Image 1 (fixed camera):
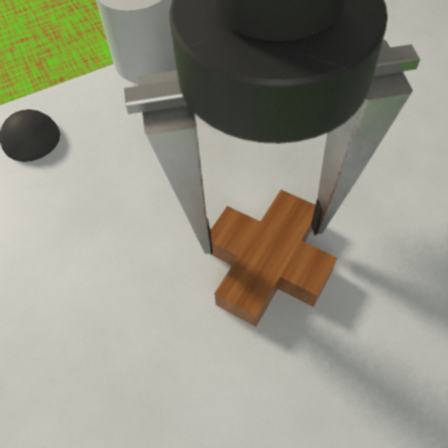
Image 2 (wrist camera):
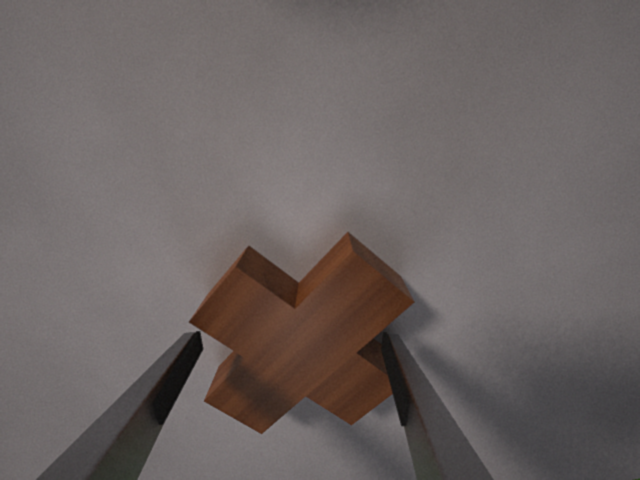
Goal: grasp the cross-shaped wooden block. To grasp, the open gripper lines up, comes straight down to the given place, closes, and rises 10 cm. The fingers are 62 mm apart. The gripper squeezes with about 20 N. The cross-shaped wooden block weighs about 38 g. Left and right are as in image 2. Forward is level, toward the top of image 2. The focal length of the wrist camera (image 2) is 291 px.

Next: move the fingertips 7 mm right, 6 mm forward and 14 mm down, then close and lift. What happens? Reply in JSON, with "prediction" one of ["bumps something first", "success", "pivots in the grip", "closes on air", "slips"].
{"prediction": "bumps something first"}

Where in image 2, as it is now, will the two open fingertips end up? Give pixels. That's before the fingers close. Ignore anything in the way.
[231, 302] and [393, 303]

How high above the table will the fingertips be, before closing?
4 mm

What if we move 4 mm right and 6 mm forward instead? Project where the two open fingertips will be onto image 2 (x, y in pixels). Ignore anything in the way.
[212, 326] and [395, 327]

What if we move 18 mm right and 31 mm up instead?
[226, 424] and [476, 425]

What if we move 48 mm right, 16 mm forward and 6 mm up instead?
[343, 311] and [547, 312]

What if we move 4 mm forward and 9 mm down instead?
[210, 315] and [377, 316]
